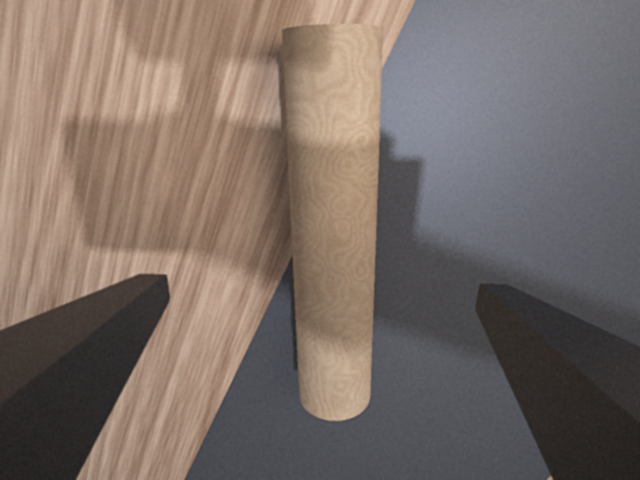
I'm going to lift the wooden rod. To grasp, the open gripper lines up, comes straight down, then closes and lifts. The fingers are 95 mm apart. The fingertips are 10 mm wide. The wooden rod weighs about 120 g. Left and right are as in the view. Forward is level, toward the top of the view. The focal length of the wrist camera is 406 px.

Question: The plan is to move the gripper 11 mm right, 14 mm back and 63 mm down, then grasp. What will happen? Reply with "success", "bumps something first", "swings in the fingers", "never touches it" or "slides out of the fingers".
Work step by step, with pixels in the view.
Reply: Open fingertips: (245, 247) and (449, 253)
Their height above the table: 19 mm
Way in: clear.
The fingers overlap it by 19 mm from their tips.
Width at the pads: 37 mm
Once gripped, the pads press on it head-on.
Weight: about 120 g
Center of mass: (333, 243), 4 mm horizontally from the middle of where it's gripped
The pads can hold that.
Answer: success
